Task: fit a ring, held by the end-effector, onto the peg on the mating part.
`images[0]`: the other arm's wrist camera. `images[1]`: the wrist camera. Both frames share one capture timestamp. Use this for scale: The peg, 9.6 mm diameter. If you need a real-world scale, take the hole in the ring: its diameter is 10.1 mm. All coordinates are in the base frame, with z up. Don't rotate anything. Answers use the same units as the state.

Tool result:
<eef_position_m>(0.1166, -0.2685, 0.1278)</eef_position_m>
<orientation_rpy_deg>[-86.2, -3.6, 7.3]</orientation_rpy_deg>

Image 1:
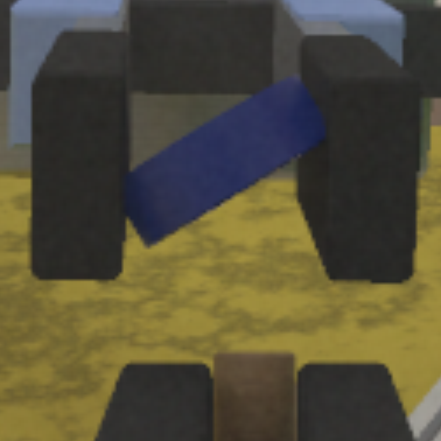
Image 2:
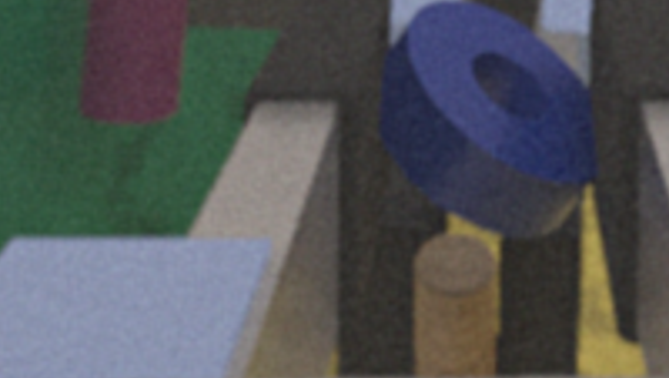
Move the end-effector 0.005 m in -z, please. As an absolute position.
(0.1166, -0.2685, 0.1228)

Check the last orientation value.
[-86.2, -3.6, 7.3]
